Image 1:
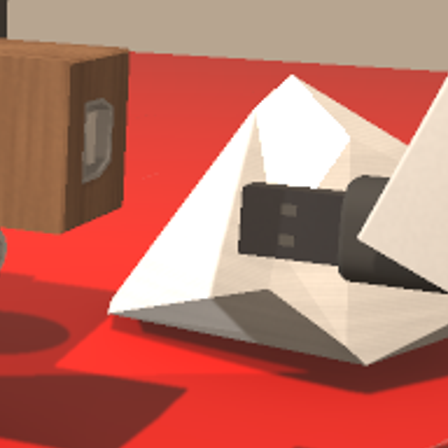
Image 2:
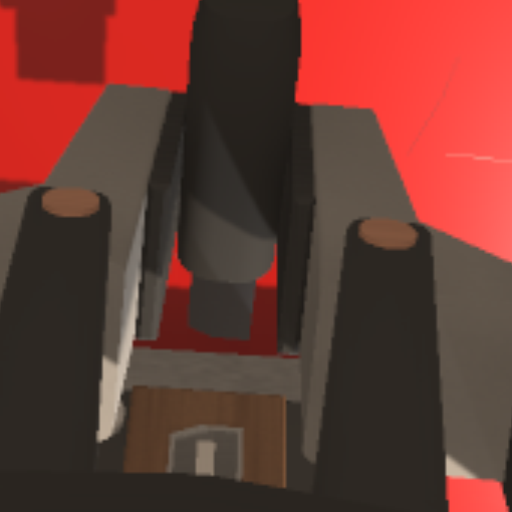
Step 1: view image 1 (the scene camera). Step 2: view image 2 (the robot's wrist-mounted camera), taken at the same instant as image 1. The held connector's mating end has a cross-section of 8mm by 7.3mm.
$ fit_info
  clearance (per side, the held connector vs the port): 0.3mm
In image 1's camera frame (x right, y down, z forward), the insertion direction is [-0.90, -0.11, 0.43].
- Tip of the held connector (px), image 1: (248, 215)
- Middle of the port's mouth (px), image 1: (98, 138)
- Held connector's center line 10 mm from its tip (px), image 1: (332, 225)
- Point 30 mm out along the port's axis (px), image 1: (342, 162)
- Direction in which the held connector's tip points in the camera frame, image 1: [-0.90, -0.11, 0.43]
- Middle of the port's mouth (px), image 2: (205, 461)
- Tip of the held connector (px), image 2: (220, 310)
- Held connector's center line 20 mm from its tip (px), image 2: (231, 193)
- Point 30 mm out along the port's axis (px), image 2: (220, 303)
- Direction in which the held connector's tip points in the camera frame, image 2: [-0.07, 0.81, 0.58]
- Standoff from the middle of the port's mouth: 1.95 cm
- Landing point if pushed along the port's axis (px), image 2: (210, 409)
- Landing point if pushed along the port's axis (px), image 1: (94, 197)
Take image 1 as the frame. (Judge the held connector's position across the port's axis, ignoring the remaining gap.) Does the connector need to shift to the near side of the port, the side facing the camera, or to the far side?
near
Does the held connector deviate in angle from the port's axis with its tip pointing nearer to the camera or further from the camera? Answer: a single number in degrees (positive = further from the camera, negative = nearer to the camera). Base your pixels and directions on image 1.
0
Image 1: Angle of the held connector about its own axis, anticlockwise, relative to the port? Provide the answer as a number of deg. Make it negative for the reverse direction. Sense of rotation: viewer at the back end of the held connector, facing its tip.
-2
